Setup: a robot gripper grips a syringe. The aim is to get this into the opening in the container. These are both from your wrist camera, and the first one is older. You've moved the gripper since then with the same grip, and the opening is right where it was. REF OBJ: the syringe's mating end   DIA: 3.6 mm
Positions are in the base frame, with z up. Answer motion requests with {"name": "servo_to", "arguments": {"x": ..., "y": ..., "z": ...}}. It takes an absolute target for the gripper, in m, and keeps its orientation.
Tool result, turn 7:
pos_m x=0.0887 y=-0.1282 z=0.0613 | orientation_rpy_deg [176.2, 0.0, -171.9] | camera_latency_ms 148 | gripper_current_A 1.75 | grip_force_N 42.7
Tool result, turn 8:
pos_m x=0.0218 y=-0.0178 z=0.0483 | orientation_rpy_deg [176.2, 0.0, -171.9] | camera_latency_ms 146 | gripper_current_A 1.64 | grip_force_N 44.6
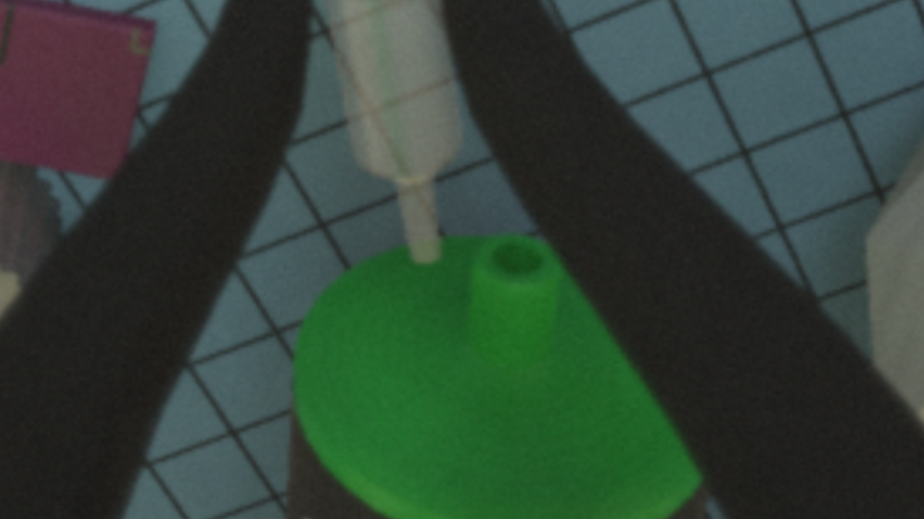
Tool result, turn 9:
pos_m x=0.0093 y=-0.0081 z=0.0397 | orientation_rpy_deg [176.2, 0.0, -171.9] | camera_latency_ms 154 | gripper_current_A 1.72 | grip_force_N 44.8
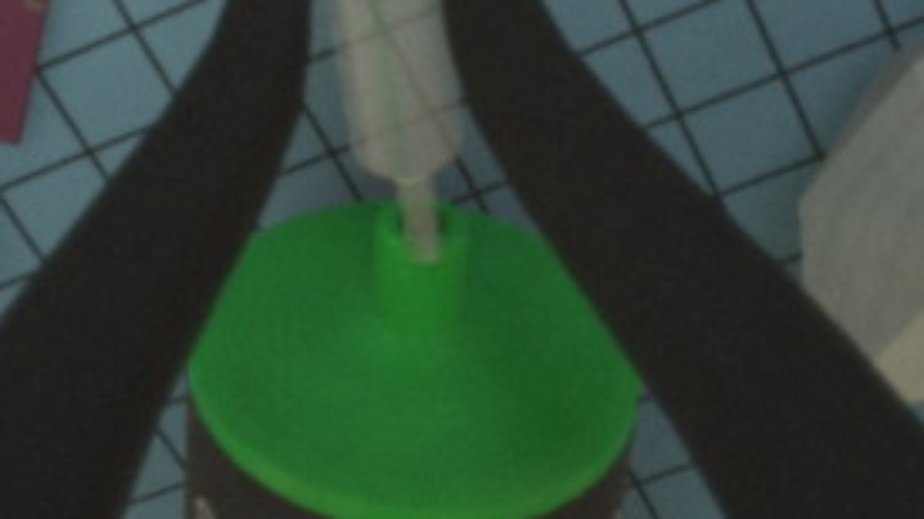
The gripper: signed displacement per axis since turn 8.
x=-0.0125 y=0.0097 z=-0.0086
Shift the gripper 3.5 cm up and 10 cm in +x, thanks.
{"name": "servo_to", "arguments": {"x": 0.1093, "y": -0.0081, "z": 0.0747}}
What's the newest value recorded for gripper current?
1.72 A
